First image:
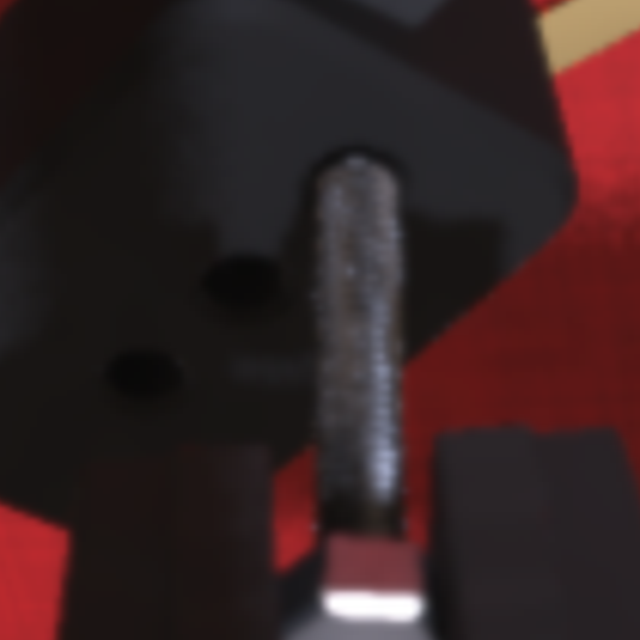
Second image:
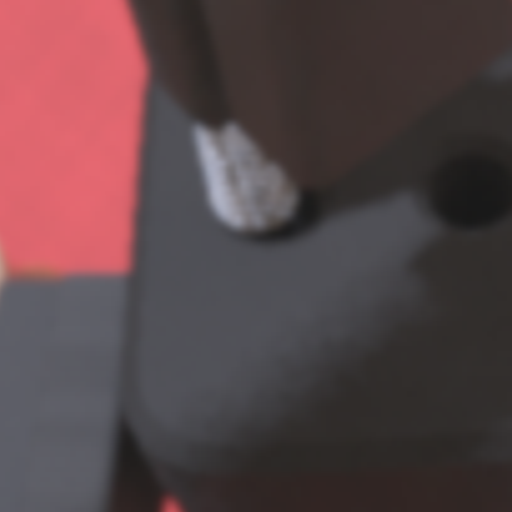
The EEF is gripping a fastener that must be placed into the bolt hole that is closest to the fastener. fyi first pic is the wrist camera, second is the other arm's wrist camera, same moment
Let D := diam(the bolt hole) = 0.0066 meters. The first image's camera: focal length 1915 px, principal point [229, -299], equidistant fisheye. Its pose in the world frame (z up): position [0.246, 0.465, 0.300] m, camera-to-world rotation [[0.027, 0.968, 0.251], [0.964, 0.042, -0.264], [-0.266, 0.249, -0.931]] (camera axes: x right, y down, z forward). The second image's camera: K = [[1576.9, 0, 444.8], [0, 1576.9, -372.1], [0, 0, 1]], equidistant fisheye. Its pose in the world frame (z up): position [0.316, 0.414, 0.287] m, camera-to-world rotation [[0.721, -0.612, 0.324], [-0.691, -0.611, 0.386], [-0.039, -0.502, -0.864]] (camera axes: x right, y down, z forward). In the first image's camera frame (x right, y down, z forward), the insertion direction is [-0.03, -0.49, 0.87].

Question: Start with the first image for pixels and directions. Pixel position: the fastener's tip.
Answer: [356, 186]
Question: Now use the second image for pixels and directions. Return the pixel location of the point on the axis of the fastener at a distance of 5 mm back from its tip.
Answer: [248, 160]
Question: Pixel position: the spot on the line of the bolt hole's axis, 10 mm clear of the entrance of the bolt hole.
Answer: [254, 116]
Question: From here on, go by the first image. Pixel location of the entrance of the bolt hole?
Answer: [354, 186]
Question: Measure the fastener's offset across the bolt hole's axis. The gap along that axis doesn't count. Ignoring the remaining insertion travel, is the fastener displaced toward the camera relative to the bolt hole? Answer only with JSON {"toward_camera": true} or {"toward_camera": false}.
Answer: {"toward_camera": true}
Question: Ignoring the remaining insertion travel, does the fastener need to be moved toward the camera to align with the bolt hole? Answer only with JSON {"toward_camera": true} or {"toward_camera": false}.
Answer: {"toward_camera": false}
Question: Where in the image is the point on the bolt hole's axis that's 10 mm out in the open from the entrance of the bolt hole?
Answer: [365, 282]
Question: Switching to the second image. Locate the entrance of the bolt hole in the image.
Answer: [274, 195]
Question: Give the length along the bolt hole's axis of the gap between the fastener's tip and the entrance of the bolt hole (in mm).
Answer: 1.5
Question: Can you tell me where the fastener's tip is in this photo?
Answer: [255, 196]
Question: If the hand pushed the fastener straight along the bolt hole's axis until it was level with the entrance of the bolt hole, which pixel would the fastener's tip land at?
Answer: [258, 207]
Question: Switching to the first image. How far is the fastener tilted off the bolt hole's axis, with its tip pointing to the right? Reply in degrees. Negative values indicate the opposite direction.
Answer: 4
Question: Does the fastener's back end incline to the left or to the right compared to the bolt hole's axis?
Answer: left
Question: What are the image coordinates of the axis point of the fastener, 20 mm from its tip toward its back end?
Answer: [358, 391]
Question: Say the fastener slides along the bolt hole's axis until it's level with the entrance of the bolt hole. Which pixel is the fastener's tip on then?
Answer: [354, 172]
